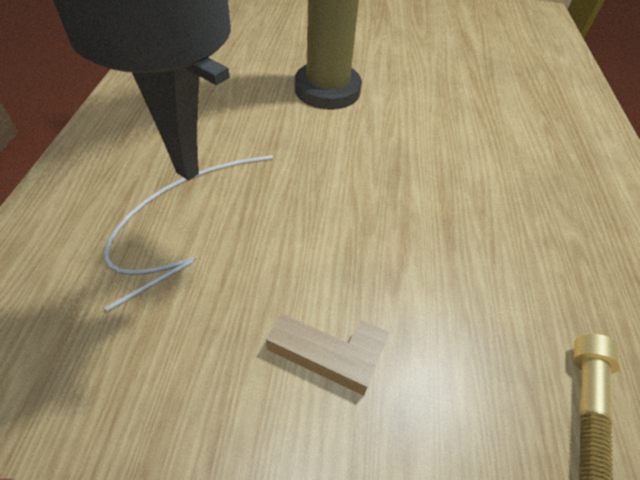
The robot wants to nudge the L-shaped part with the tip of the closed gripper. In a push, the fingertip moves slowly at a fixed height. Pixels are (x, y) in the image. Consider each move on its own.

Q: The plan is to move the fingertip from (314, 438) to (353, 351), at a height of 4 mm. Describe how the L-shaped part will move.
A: It slides, and turns counterclockwise by about 40° (seen from above).

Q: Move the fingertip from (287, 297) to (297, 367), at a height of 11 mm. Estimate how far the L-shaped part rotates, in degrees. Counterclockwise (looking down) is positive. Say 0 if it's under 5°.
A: 46

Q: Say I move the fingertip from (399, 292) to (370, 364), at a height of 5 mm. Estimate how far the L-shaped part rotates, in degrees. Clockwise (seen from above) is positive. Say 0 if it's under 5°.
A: 26

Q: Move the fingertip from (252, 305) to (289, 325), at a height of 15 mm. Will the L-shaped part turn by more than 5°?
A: No.

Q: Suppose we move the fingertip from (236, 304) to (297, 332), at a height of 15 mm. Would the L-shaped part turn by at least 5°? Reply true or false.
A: false

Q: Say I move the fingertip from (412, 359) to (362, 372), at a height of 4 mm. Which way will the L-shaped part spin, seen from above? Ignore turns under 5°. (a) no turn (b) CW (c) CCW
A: b

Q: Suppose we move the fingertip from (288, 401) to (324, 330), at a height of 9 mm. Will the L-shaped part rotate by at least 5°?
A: Yes

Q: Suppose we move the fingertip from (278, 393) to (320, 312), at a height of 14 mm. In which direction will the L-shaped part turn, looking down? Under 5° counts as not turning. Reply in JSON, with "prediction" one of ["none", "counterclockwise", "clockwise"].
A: {"prediction": "clockwise"}

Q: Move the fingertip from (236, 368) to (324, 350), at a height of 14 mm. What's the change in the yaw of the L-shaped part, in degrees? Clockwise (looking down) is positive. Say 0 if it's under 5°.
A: 13

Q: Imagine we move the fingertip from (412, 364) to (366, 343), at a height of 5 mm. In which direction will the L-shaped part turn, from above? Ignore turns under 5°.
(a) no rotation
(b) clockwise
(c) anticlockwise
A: c

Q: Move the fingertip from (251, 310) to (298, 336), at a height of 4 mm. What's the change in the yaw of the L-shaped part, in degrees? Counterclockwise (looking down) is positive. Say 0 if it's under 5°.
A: 0

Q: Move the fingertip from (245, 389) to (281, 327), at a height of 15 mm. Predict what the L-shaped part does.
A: It slides, and turns clockwise by about 20° (seen from above).
